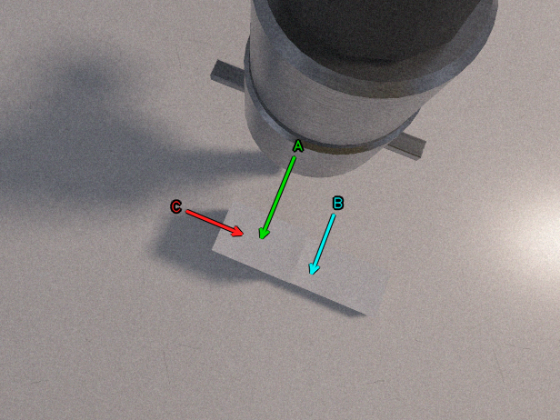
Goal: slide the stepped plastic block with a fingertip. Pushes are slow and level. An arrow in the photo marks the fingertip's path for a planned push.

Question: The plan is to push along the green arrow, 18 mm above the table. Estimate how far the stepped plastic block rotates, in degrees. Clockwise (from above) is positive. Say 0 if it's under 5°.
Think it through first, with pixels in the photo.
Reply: The push goes from (294, 157) to (261, 237).
In the photo, it goes mostly down.
The center of mass is at (282, 252).
The push's line passes left of the center of mass.
Pushing down, left of the center of mass, turns it counterclockwise.
Answer: -15
